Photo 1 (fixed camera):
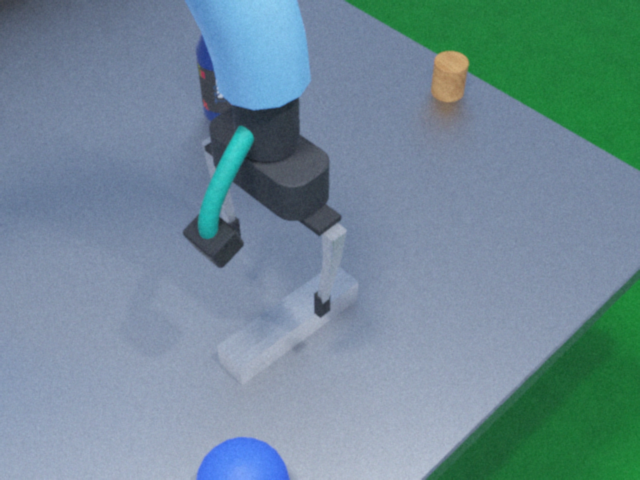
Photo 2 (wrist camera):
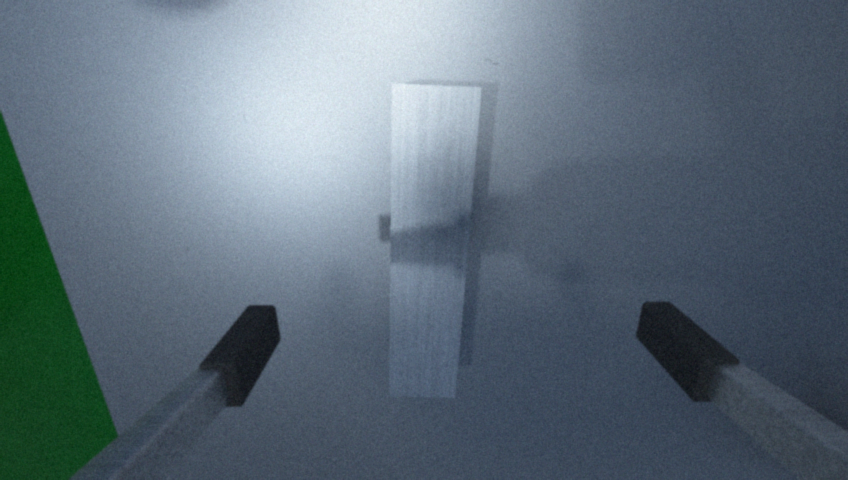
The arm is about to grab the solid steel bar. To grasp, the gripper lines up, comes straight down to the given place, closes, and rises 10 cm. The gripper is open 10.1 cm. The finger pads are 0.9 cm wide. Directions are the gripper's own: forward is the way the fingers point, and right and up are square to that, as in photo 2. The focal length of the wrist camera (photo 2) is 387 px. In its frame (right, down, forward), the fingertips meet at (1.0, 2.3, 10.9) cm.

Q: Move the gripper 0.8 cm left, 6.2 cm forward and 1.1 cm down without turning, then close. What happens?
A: It's held firmly, and lifts cleanly.
